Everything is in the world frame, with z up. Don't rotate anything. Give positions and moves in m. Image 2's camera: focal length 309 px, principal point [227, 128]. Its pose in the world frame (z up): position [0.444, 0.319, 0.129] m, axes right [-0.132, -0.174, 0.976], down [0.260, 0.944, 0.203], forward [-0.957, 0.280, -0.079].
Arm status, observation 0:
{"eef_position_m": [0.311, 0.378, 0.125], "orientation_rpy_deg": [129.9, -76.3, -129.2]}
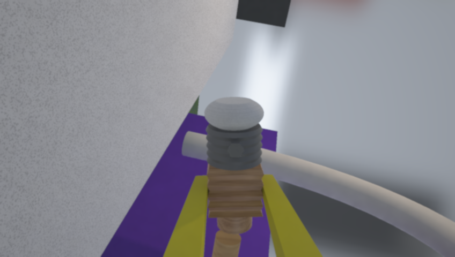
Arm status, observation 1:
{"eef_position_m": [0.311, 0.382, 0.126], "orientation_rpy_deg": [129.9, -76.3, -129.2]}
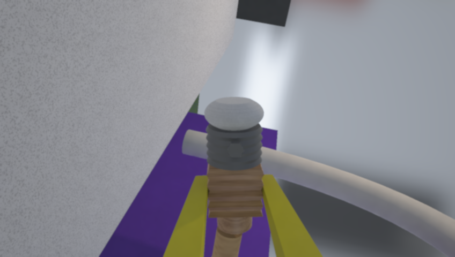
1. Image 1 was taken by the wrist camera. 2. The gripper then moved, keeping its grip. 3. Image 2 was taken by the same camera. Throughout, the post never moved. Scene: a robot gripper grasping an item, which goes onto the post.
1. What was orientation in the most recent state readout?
[129.9, -76.3, -129.2]
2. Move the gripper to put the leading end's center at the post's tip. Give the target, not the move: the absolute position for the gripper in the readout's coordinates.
[0.311, 0.386, 0.124]
